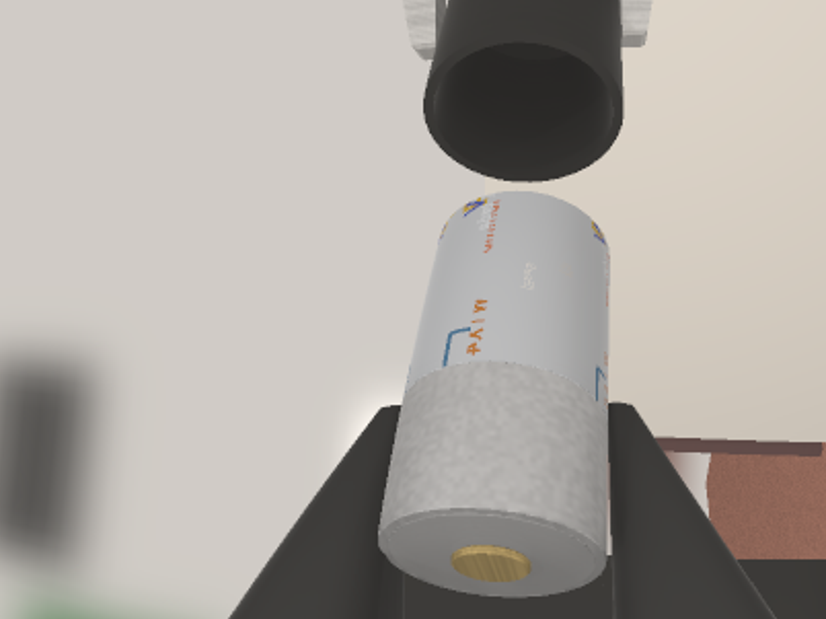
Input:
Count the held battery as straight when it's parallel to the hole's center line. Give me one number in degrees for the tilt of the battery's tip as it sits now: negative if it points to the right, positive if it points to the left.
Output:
-3°

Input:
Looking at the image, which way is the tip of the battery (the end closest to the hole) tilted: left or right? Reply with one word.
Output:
right

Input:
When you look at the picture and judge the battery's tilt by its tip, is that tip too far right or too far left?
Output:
The tip is too far right.

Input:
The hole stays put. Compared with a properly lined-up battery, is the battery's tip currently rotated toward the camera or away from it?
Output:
The tip is rotated 8° away from the camera.

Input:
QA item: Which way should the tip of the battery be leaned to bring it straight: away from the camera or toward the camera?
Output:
The tip should be leaned 8° toward the camera.

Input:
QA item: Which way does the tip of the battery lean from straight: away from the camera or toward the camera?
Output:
The tip leans 8° away from the camera.

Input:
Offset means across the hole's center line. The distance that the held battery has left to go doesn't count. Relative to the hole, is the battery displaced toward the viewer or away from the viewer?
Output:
Away from the viewer

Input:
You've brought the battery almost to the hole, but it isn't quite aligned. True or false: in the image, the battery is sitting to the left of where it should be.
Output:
False

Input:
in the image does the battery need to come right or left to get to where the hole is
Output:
left
